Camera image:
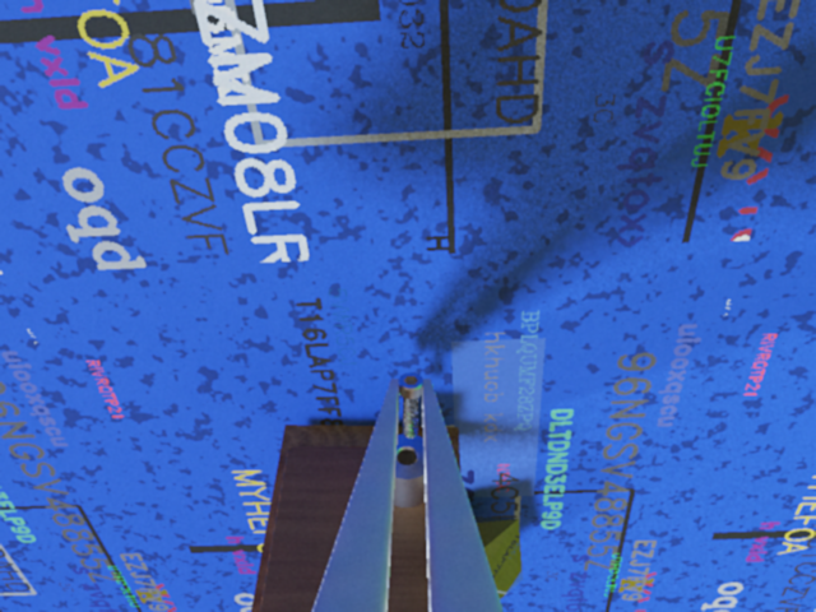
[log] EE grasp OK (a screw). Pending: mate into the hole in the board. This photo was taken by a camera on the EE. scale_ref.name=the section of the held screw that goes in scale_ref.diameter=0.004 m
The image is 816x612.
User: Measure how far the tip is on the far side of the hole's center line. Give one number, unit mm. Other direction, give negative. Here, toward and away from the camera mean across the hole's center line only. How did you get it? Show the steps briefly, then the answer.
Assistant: Tip at (410, 432), hole at (406, 455)
Gap along the axis ≈ 5.7 mm
Pushed straight in, it lands at (410, 446)
Its miss has a component of 9.4 px farther from the camera
Scale that way ≈ 2.98 px/mm
Offset = 9.4 / 2.98 = 3.2 mm
=> 3.2

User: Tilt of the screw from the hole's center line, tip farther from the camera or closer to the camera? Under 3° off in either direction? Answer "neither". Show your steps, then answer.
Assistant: Tip at (410, 432)
10 mm back along its center line: (410, 406)
If it were straight, that would be at (410, 406)
The difference has a component of 0.2 px closer to the camera
At about 2.93 px/mm, that's 0.2 / 2.93 = 0.1 mm
Its back end leans asin(0.1 / 10) = 1° that way, so its tip points farther from the camera
=> neither
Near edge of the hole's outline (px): (406, 464)
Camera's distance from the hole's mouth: 19.9 cm
